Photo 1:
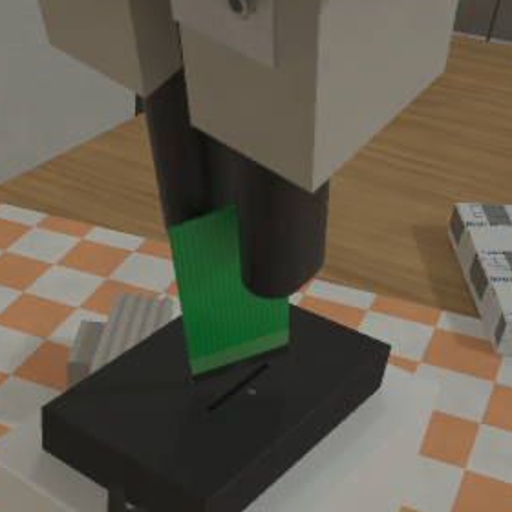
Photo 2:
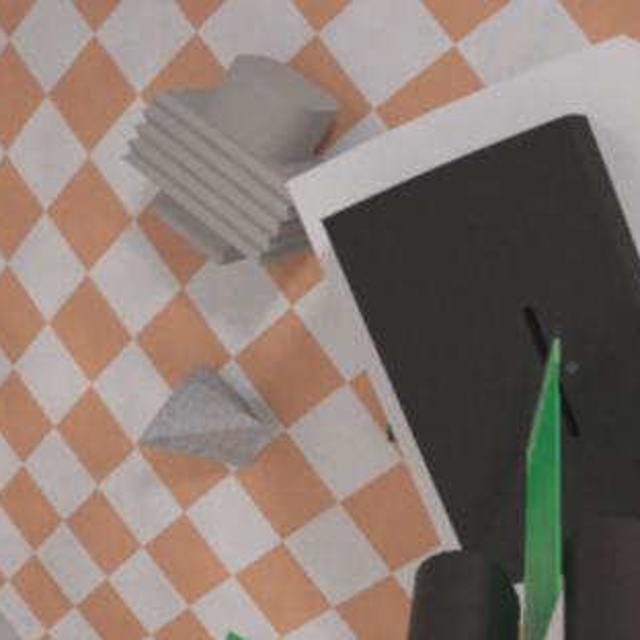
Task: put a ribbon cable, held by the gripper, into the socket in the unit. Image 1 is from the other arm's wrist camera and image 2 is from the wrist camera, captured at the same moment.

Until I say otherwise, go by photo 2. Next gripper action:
Swing the ribbon cable's tail end 14.0 degrees to the left and 19.2 degrees toward the top of the picture, pivoting on its leading end. Turn it 34.8 degrees anticlockwise, as seen from its tail end. Then slide it straight in.
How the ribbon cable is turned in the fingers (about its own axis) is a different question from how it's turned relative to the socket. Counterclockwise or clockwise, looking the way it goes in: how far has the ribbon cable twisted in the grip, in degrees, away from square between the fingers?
clockwise, 28.4 degrees
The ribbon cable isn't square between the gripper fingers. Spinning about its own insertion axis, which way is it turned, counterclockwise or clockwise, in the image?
clockwise
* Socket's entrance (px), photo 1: (237, 386)
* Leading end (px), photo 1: (240, 367)
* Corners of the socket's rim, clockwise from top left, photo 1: (204, 407), (263, 362), (269, 365), (210, 411)
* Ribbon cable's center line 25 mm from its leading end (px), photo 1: (235, 306)
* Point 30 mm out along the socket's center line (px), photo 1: (253, 279)
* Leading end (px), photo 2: (542, 382)
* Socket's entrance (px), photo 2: (551, 373)
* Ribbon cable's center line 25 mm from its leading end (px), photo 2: (541, 482)
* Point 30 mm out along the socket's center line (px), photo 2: (498, 428)
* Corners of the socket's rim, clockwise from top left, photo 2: (520, 309), (530, 306), (580, 436), (570, 438)
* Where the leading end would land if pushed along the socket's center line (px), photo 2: (551, 373)
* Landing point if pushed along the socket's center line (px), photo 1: (237, 386)
